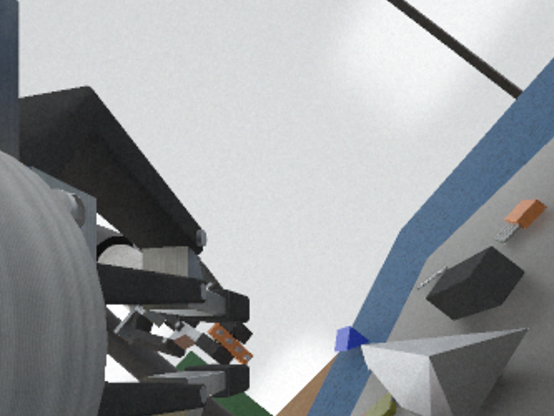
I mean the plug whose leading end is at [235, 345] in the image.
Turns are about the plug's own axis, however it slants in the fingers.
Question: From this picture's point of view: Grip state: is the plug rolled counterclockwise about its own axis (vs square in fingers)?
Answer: no
